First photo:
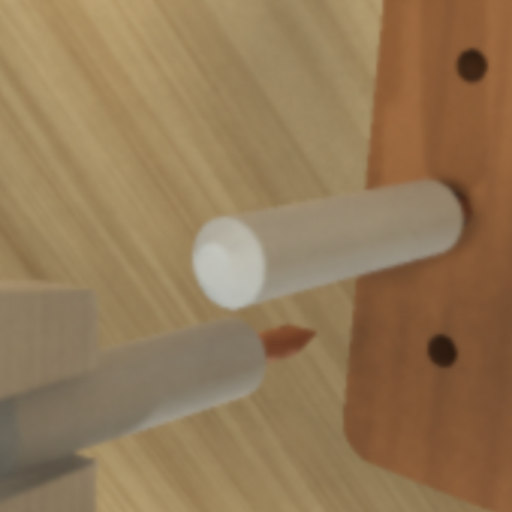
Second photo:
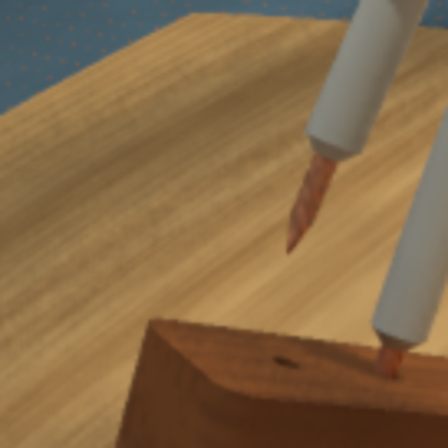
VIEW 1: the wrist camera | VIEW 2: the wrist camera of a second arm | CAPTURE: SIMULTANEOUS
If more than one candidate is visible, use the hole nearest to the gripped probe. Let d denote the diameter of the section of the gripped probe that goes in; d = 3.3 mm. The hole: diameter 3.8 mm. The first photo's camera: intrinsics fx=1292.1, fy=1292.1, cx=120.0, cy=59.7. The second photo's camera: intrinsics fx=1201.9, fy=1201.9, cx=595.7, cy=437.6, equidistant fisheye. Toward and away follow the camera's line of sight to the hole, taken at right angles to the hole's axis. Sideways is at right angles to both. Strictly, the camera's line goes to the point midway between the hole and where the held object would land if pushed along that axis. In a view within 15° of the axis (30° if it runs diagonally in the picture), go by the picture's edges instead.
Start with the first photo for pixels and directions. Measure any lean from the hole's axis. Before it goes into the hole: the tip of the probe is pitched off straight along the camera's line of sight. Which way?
Away from the lens
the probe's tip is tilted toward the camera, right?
no
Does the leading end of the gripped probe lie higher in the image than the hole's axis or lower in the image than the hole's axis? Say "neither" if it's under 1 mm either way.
higher
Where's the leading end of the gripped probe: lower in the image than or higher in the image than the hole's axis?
higher
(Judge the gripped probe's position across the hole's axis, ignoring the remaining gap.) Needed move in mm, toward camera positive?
7 mm
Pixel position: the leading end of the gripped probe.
(314, 332)
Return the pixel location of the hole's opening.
(441, 351)
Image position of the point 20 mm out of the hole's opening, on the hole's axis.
(342, 389)
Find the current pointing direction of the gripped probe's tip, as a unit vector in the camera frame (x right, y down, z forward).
[0.64, 0.01, 0.77]
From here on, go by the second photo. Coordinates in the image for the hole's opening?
(286, 362)
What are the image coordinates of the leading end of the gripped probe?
(287, 253)
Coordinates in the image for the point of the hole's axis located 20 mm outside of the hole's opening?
(335, 211)
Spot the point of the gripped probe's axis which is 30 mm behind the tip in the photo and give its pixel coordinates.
(378, 38)
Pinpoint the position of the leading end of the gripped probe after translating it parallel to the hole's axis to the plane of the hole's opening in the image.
(261, 337)
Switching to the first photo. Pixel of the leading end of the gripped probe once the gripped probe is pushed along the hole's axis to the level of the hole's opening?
(371, 314)
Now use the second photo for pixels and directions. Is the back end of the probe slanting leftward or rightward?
It slants rightward.
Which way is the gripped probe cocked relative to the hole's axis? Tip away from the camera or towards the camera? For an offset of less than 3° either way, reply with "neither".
neither
